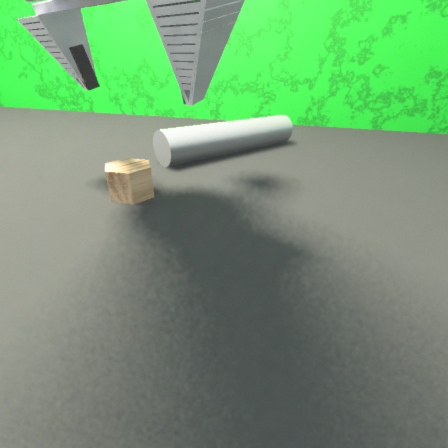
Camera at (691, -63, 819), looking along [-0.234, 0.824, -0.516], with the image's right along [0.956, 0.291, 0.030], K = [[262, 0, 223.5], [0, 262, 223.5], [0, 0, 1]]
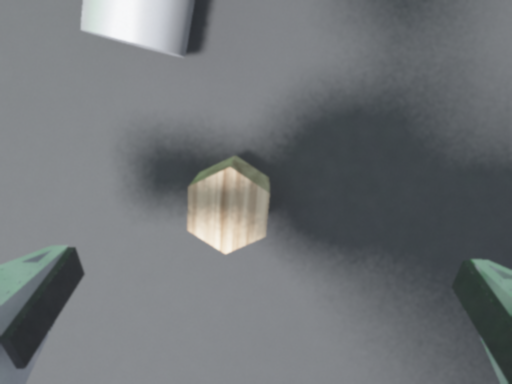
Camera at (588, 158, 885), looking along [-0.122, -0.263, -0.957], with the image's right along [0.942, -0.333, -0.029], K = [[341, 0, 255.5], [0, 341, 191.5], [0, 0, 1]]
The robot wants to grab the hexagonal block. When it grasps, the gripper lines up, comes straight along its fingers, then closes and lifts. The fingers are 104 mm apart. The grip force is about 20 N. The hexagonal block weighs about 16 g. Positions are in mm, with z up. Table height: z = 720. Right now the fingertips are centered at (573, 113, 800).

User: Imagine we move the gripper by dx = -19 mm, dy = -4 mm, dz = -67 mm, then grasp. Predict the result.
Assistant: It's held firmly, and lifts cleanly.
